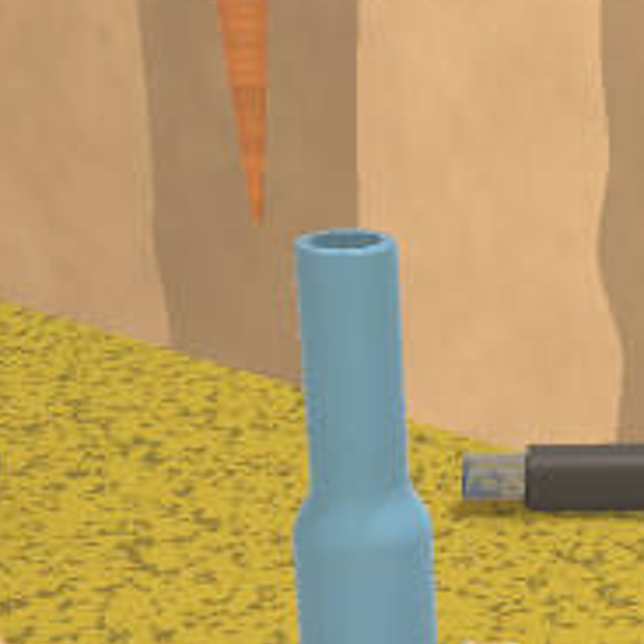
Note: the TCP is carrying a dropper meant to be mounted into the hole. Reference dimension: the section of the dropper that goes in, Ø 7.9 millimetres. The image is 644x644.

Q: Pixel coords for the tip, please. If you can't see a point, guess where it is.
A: [258, 221]
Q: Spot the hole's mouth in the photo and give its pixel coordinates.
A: [345, 240]
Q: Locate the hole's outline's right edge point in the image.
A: [382, 239]
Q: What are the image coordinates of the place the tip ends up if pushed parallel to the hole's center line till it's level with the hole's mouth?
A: [258, 222]
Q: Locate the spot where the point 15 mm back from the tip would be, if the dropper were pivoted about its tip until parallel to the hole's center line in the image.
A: [250, 118]
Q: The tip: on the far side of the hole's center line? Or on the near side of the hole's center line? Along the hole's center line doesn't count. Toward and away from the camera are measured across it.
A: Far side
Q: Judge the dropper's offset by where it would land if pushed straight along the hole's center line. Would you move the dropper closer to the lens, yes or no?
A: Yes
